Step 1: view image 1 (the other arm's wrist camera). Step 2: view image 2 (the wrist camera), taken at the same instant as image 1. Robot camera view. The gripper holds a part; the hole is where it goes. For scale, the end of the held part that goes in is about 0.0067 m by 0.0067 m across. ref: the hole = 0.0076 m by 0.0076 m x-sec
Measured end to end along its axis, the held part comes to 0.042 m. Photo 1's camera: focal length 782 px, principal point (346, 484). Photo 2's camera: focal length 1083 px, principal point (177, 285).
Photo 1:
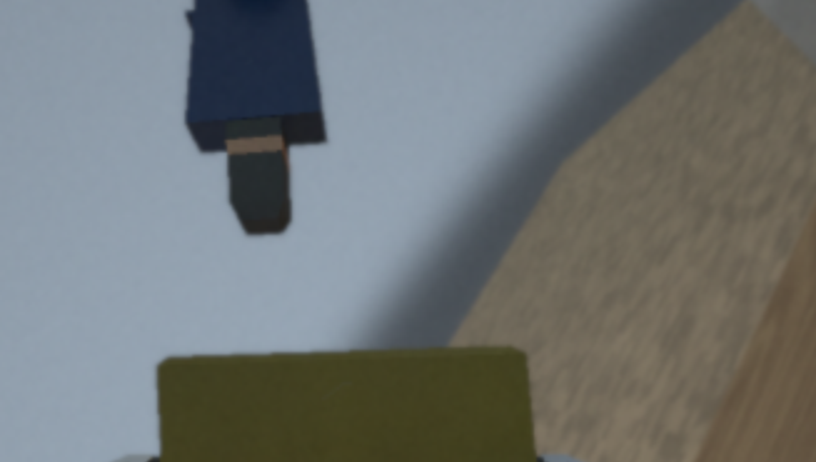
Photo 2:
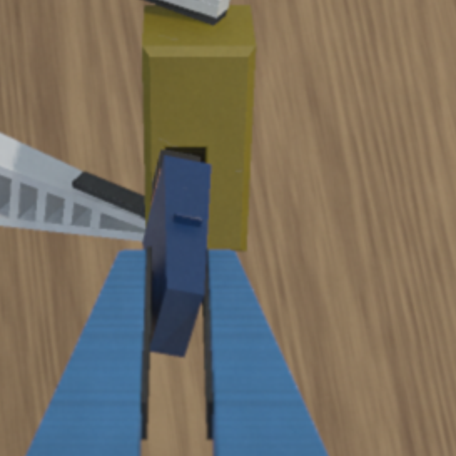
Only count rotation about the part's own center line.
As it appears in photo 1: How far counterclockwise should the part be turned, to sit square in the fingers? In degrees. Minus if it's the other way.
-13
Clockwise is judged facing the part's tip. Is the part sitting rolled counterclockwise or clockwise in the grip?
counterclockwise
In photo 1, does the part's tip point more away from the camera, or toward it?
toward
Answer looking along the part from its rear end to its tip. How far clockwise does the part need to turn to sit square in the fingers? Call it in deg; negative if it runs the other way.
-13
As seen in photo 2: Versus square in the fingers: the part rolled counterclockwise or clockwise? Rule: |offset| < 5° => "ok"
clockwise
